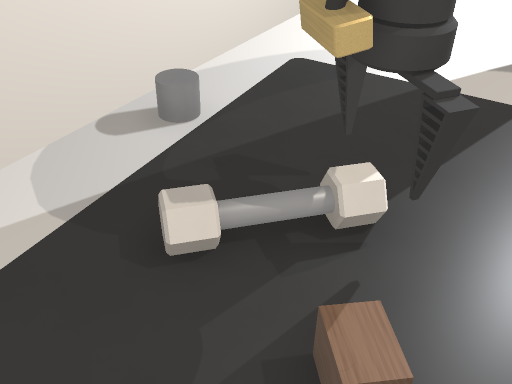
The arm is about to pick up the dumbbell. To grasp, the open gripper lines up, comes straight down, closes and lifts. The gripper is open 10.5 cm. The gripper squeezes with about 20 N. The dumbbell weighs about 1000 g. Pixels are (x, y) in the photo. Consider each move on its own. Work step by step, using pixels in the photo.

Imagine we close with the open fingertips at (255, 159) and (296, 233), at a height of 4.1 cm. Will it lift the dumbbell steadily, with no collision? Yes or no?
Way in: clear.
Between the pads: nothing. They close 0.6 cm short of it.
Answer: No

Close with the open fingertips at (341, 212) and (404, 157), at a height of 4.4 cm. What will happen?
Way in: clear.
The fingers overlap it by 0.3 cm from their tips.
They meet a corner or a slope.
That's too steep for friction to hold.
Answer: It slips out of the fingers as they lift.

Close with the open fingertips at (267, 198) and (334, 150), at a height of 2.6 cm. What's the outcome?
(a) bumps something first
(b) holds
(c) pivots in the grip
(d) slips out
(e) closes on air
Way in: a finger hits the dumbbell at (267, 194).
Answer: a
